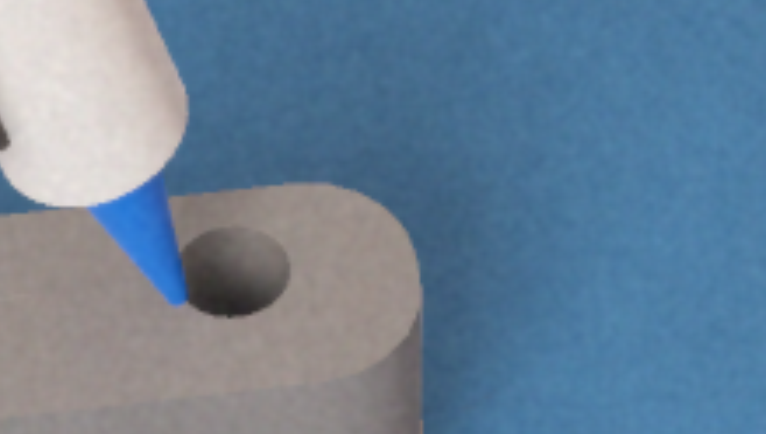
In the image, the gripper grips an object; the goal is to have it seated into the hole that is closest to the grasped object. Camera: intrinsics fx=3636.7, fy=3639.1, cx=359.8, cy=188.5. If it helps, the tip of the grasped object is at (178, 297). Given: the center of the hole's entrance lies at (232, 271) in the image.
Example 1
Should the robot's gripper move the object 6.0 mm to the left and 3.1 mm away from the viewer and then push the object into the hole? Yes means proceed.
No. That move goes the wrong way. Tilt the object's upper end 13 deg to the right, pivoting on its lower end. Move the object 6.0 mm to the right and 3.1 mm away from the viewer. Then guide it straight in.
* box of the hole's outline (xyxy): [174, 226, 290, 317]
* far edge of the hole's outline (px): (228, 226)
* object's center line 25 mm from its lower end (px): (109, 159)
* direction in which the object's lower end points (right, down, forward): [0.24, 0.58, 0.78]
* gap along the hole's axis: 0.4 mm
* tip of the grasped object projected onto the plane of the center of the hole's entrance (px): (178, 299)
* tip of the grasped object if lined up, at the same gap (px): (232, 269)
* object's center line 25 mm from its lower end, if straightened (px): (163, 145)
